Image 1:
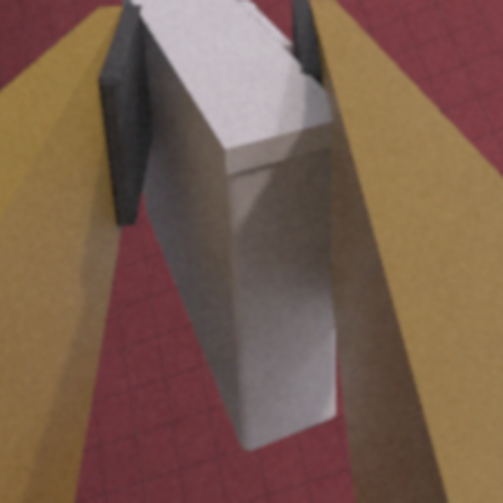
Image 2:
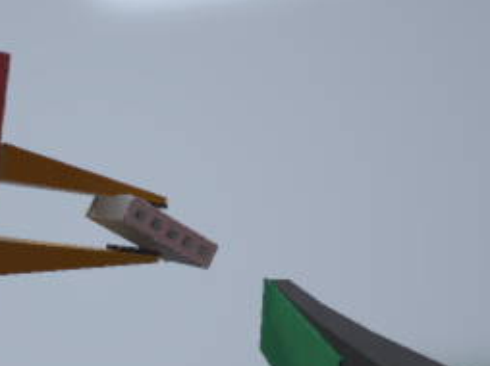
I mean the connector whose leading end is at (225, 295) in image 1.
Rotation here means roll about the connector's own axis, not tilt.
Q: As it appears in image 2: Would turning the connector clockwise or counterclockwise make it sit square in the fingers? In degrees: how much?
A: 21° counterclockwise
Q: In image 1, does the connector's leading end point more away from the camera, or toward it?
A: away
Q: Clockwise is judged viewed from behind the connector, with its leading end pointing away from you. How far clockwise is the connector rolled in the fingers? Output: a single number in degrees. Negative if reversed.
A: -21
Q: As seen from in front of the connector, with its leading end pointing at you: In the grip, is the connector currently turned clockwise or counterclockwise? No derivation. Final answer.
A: clockwise
